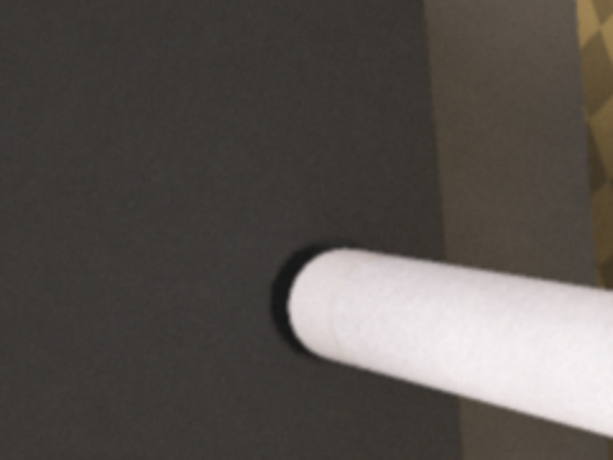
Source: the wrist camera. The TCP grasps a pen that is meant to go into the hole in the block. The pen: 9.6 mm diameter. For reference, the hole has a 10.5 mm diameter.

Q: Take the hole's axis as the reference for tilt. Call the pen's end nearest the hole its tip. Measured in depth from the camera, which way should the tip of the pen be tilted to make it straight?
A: Away from the camera
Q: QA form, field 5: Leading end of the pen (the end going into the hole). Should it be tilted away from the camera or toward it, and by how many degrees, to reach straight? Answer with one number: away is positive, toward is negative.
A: 1.8°
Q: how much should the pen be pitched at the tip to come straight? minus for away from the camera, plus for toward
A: -1.8°
